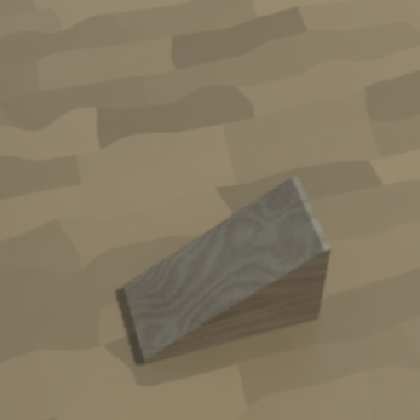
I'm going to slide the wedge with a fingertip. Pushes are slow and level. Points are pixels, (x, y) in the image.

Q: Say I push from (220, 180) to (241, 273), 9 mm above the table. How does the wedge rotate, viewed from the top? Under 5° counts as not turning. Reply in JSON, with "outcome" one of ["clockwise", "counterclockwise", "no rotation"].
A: {"outcome": "no rotation"}
